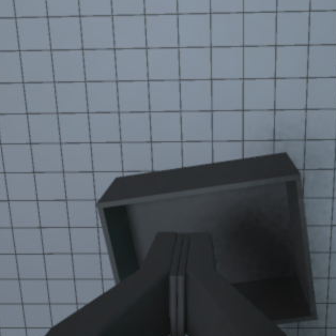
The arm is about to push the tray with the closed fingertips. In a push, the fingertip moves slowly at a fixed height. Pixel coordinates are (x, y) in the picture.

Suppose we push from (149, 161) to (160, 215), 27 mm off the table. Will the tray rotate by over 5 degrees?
Yes

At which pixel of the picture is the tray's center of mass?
(210, 239)

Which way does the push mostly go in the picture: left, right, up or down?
down
